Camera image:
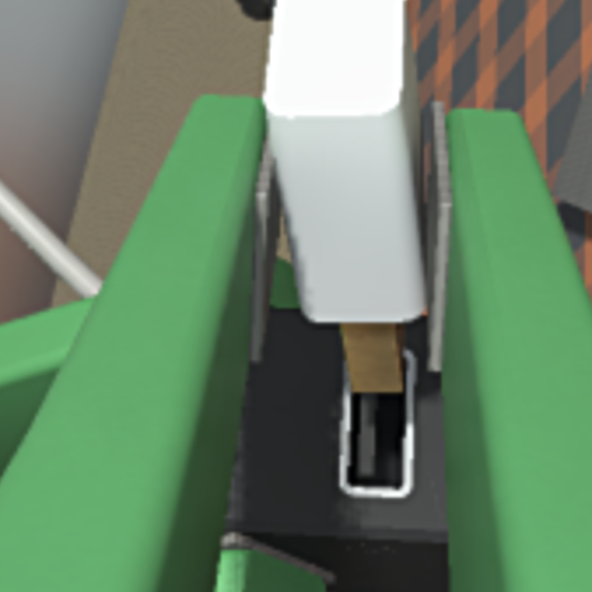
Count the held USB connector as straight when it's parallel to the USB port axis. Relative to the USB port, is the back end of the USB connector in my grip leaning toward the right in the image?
No
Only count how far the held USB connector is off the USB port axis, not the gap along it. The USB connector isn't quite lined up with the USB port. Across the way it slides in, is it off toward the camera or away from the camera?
away
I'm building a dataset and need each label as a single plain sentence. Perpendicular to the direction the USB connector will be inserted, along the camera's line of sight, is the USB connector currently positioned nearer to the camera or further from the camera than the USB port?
It is positioned further from the camera.
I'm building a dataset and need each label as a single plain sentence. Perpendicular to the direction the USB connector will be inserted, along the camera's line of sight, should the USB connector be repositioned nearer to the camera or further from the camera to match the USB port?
It should be repositioned nearer to the camera.
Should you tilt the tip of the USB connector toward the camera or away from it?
away
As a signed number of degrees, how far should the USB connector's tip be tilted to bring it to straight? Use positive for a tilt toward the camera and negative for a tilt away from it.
-7.9°
